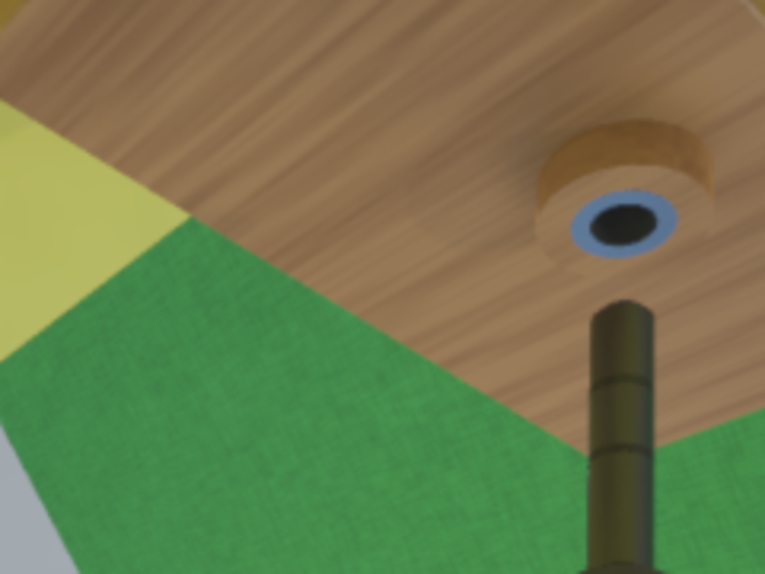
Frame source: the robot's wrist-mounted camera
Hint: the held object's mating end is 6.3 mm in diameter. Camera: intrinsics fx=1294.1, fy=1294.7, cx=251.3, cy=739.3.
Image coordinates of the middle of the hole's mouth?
(623, 225)
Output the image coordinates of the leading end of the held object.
(622, 313)
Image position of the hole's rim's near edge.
(623, 203)
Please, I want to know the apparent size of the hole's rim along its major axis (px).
68 px
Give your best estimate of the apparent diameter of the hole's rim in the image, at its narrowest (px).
42 px
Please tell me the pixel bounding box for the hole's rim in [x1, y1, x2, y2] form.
[589, 203, 657, 246]
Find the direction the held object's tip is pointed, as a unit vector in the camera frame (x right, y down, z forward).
[0.09, -0.96, 0.27]
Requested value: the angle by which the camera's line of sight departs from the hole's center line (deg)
53°
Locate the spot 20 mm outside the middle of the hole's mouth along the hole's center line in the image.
(622, 395)
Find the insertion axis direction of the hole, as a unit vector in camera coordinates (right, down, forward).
[0.08, -0.96, 0.27]
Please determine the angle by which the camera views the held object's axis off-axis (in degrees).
56°
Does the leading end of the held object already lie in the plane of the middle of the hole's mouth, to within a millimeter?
no
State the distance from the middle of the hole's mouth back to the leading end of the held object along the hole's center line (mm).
10 mm
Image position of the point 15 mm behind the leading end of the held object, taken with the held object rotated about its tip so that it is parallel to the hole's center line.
(621, 445)
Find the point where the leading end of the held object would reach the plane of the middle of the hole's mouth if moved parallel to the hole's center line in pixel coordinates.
(623, 225)
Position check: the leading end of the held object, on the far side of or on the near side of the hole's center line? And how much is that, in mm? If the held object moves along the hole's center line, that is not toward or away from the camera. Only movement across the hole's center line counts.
0 mm
